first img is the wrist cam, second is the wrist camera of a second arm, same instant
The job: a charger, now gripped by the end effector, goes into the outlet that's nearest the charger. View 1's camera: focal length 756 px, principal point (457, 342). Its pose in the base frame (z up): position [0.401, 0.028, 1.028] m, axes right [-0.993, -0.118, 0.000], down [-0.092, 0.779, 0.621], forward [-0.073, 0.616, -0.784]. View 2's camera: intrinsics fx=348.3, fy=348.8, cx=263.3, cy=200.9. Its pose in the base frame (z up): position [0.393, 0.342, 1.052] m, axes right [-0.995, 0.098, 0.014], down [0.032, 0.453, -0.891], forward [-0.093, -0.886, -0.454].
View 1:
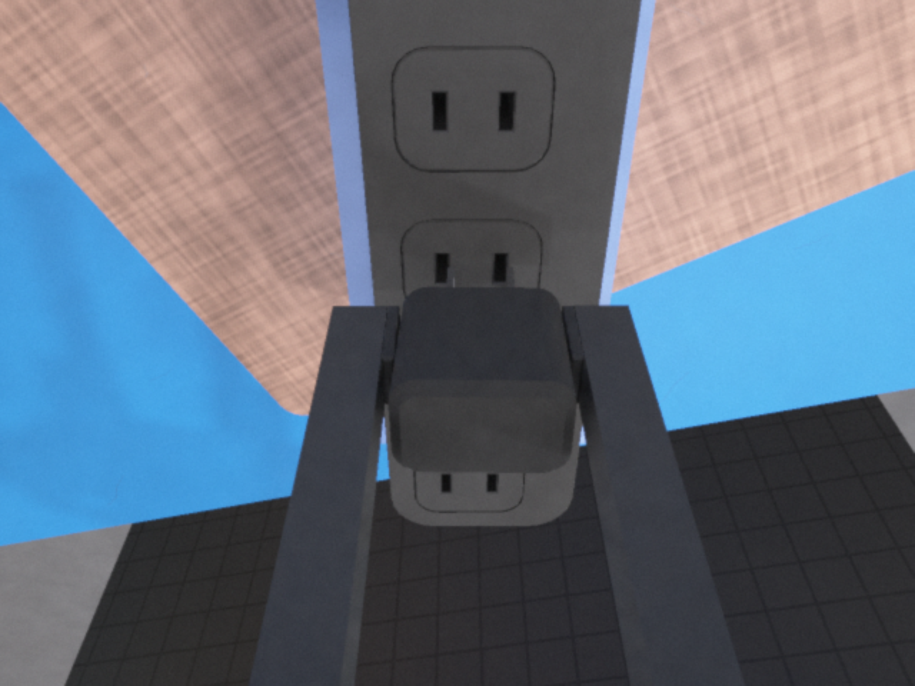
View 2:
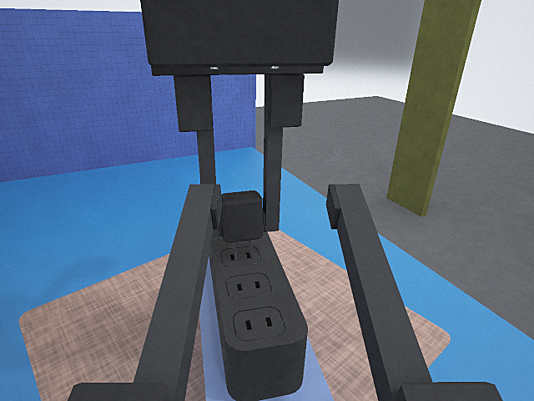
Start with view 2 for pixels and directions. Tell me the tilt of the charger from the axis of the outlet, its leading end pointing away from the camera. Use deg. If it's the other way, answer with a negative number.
-4

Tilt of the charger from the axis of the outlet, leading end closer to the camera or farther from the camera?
closer

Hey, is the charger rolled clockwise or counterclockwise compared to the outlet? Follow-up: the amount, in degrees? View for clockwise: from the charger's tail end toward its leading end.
0 degrees

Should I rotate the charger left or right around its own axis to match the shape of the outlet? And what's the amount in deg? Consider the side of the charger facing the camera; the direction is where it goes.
0 degrees

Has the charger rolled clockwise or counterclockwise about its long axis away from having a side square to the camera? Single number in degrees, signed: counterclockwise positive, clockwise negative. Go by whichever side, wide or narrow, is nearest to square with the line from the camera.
8

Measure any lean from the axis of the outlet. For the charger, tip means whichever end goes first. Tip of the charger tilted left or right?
Right

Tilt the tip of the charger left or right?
Left

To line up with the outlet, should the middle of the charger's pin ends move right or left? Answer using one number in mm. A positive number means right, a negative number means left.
-2.3

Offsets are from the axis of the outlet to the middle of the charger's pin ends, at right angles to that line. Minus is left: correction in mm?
-2.3 mm

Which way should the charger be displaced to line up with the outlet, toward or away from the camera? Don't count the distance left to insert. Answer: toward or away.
away

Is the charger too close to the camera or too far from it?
Too close
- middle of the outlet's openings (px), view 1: (471, 269)
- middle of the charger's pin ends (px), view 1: (480, 279)
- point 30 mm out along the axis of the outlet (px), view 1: (473, 356)
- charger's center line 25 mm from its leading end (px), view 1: (480, 343)
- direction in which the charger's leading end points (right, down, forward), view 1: [0.02, -0.56, 0.83]
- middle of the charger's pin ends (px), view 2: (243, 257)
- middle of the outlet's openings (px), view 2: (240, 256)
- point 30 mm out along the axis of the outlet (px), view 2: (239, 223)
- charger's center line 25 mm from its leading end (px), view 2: (241, 228)
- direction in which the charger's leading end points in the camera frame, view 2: [0.02, 0.92, 0.40]
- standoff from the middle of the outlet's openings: 0.5 mm
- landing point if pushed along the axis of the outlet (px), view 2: (243, 257)
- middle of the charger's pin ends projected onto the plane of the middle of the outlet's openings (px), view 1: (480, 277)
